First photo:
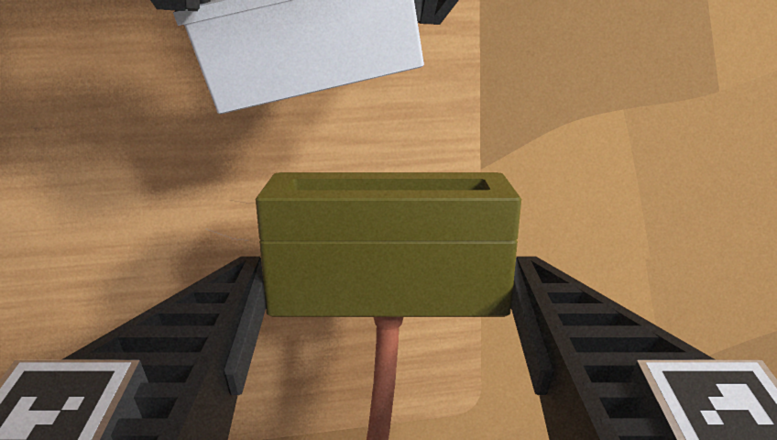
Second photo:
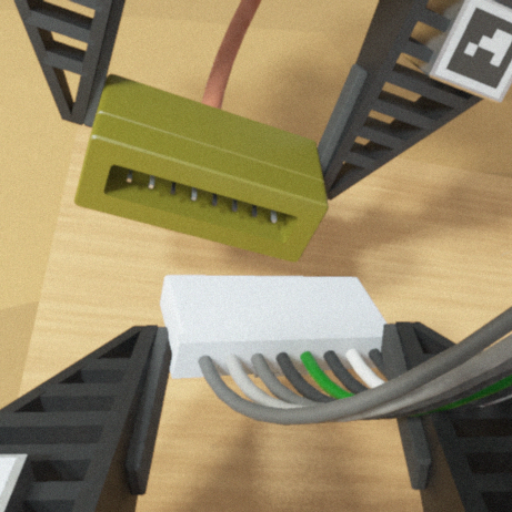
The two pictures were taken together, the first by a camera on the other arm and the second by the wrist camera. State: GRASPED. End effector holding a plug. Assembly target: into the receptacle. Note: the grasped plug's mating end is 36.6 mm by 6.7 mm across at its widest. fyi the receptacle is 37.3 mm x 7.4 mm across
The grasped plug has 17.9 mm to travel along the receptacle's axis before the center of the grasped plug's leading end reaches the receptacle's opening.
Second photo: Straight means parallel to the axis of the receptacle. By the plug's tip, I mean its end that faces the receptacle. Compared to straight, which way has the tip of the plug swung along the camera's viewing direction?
Away from the camera
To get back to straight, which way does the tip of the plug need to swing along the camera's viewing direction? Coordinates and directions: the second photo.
Toward the camera
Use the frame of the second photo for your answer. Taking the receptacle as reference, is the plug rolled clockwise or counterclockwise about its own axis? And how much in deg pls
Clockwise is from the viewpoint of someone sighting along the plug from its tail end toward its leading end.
7 deg counterclockwise
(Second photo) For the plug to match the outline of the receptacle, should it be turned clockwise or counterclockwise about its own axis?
clockwise
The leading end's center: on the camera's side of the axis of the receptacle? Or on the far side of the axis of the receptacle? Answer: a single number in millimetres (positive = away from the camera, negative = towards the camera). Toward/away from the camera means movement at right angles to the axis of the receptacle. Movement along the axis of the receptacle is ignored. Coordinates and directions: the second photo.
+5
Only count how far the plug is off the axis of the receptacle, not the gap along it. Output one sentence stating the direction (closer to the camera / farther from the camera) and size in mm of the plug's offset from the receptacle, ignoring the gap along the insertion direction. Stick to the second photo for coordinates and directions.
The plug is 5 mm farther from the camera.
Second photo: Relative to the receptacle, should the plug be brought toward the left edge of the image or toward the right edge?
It should be brought toward the left edge.
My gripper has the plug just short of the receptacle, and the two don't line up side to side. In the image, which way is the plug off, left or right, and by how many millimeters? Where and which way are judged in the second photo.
Right, 11 mm
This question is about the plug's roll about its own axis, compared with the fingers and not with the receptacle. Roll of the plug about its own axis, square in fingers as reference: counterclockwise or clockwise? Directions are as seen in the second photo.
clockwise
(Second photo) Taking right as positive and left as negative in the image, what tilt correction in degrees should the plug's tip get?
14°
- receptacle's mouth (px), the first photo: (388, 184)
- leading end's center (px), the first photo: (321, 85)
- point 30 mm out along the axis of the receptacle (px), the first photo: (388, 12)
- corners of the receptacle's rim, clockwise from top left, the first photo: (292, 178), (484, 178), (491, 190), (285, 190)
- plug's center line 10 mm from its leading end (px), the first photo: (305, 28)
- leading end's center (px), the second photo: (263, 290)
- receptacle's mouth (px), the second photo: (204, 206)
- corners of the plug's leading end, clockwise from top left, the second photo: (164, 274), (358, 276), (347, 304), (159, 305)
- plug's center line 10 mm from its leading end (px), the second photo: (280, 326)
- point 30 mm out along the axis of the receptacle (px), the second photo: (199, 322)
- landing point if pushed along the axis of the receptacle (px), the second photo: (259, 226)
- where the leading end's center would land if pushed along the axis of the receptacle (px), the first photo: (325, 182)
